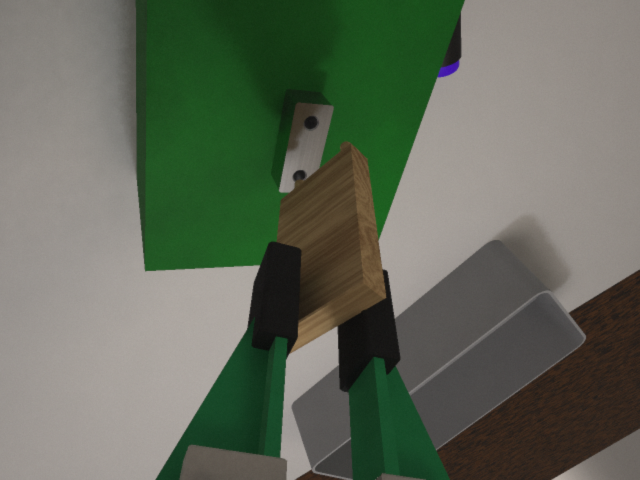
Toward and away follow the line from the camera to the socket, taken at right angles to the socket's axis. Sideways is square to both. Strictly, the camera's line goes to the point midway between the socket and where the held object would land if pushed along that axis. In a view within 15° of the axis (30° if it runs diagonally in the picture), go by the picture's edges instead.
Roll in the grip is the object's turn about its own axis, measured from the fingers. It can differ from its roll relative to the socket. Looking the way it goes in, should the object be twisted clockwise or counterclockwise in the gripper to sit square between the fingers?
It should be twisted counterclockwise in the gripper.
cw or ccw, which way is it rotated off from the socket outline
cw
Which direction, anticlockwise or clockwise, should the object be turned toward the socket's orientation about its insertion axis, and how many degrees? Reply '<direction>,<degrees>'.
anticlockwise,32
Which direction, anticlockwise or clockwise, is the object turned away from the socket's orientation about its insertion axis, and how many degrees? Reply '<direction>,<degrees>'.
clockwise,32
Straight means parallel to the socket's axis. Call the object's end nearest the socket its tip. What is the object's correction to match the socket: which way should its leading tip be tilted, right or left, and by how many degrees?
Left, 18 degrees
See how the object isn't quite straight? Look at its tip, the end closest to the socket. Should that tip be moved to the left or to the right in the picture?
Left
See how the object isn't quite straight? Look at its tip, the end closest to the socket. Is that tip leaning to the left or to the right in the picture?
Right
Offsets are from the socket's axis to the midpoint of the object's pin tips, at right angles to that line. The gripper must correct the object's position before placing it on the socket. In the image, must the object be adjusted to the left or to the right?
To the left
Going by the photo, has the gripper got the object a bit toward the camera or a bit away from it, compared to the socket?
A bit toward the camera, 1.8 mm.
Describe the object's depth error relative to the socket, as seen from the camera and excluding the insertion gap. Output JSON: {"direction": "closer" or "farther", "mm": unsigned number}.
{"direction": "closer", "mm": 1.8}
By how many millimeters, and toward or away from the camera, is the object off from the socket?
1.8 mm toward the camera.
